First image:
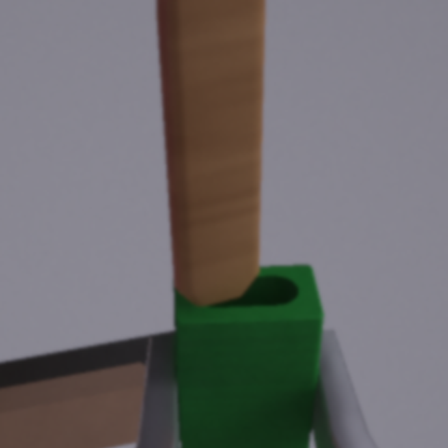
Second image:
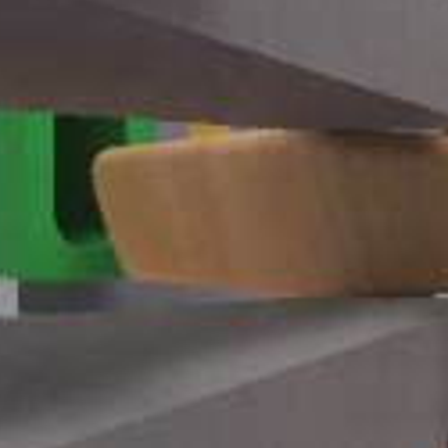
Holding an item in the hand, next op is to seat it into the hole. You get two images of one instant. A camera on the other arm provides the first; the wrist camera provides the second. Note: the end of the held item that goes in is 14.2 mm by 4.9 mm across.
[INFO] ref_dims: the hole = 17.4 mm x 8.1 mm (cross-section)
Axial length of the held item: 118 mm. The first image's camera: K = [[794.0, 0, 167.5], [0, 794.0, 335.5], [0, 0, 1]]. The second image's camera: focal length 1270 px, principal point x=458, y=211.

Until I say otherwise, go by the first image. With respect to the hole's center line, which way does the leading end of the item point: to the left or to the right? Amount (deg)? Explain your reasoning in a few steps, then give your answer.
Leading end at x=217, y=296
30 mm back along its center line: x=213, y=123
If it were straight, that would be at x=216, y=122
The difference has a component of 3.1 px to the left
At about 7.35 px/mm, that's 3.1 / 7.35 = 0.4 mm
Its back end leans asin(0.4 / 30) = 1° that way, so its leading end points to the right
Final answer: 1 degree right
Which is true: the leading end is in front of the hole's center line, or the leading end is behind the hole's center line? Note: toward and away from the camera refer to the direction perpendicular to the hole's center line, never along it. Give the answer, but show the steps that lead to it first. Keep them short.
The first image: leading end at x=217, y=296, hole at x=245, y=291
The second image: leading end at x=116, y=213, hole at x=91, y=169
Let g be the gap along the axis, d the offset away from the first image's camera, and s the offset to the right in the first image
s ≈ -4.6 mm
In the first image it looks -0.9 mm out along the axis: 0.79 g + 0.61 d + 0.01 s = -0.9
In the second image it looks 1.9 mm out along the axis: 0.3 g - 0.93 d + 0.21 s = 1.9
Solving: g = 1.0 mm, d = -2.7 mm
Final answer: in front
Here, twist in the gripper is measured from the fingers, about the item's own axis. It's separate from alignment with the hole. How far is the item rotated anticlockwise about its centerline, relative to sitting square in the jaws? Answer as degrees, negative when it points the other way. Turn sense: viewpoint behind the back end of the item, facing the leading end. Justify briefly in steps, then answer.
Across its leading end, its midline runs from x=192, y=302 to x=241, y=290
Square in the fingers, that would run from x=190, y=297 to x=243, y=294
So it's rolled about 18° anticlockwise
Final answer: 18
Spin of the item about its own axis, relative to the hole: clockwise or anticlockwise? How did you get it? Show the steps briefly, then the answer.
Across its leading end, its midline runs from x=192, y=302 to x=241, y=290
Matched to the hole, that would run from x=190, y=297 to x=243, y=294
So it's rolled about 18° anticlockwise
Final answer: anticlockwise
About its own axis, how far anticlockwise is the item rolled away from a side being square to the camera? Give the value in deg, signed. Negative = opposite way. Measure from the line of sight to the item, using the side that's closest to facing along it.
21
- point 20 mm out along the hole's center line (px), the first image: x=248, y=184
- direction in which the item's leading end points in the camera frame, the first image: [0.06, 0.75, 0.65]
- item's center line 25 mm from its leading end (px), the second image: x=205, y=214
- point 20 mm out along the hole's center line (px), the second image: x=157, y=160
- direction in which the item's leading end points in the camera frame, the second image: [-0.56, 0.00, 0.83]
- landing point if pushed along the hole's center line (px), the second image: x=112, y=213
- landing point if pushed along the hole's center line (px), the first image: x=217, y=301
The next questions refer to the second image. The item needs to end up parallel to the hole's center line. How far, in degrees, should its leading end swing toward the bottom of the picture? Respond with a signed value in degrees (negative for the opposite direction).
1
